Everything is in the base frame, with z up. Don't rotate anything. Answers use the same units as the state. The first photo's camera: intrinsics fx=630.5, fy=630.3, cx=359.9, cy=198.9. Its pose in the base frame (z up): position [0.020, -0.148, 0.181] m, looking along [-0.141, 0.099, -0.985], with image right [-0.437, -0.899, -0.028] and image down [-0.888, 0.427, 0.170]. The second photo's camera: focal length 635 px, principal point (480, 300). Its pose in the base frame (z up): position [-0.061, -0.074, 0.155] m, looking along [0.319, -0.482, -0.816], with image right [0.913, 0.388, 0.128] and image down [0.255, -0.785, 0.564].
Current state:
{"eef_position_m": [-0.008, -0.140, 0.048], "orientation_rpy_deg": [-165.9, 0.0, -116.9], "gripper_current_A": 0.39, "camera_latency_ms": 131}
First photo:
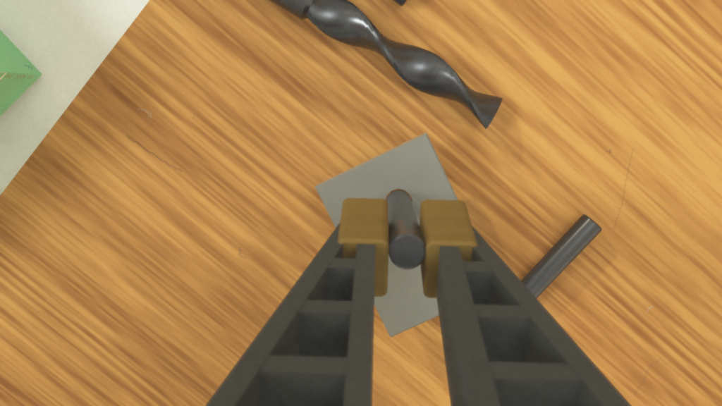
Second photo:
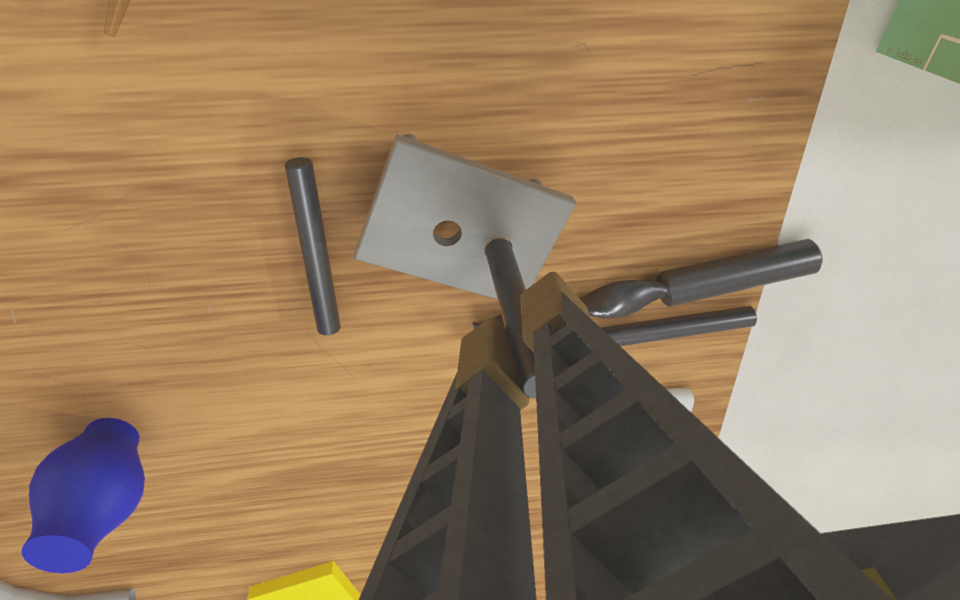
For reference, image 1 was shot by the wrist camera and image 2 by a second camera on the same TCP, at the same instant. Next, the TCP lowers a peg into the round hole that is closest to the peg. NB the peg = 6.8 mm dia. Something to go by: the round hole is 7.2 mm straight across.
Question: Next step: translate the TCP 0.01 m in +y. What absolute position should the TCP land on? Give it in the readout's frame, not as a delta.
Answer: [-0.008, -0.130, 0.048]
